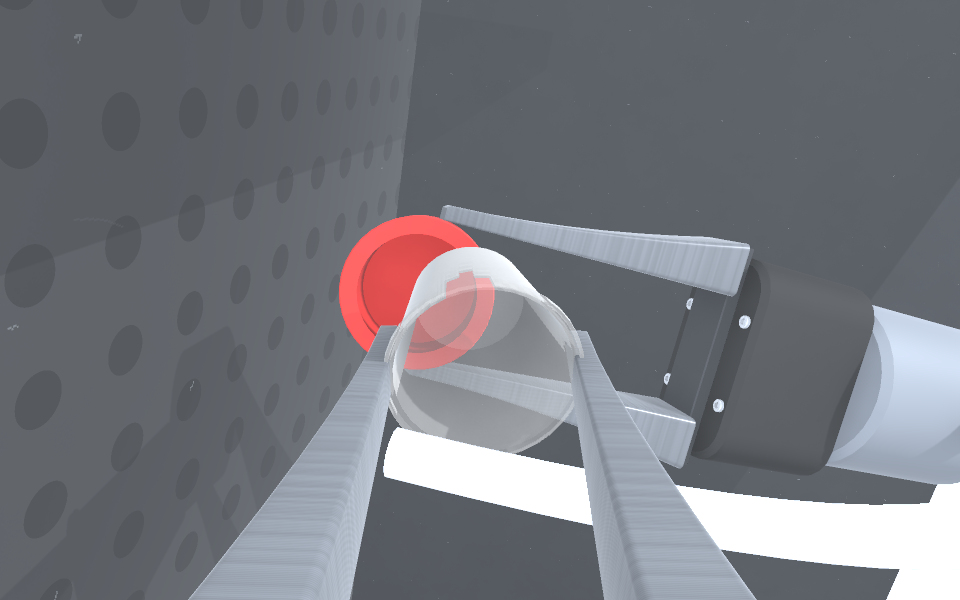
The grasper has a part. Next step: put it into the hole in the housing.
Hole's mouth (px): (417, 294)
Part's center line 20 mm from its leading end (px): (475, 329)
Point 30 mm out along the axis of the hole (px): (413, 306)
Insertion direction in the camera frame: [-0.05, -0.13, 0.99]
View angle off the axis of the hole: 7°
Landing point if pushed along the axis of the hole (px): (468, 296)
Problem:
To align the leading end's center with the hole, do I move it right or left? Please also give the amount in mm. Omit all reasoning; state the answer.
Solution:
16.8 mm left
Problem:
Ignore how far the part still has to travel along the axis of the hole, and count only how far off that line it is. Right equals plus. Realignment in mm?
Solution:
-16.8 mm
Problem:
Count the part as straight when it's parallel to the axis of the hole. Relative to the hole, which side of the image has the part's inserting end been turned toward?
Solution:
Left
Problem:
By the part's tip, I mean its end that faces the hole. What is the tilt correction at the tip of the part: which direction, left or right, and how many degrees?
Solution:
Right, 3°
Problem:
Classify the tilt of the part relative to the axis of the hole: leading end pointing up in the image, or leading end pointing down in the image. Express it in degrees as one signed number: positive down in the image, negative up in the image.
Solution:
-17
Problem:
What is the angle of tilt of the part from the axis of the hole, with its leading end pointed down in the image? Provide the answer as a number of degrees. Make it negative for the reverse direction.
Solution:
-17
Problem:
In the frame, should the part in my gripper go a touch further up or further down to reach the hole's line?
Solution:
up
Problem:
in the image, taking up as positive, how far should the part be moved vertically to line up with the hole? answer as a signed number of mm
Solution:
+1.1 mm
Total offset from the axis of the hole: 16.8 mm
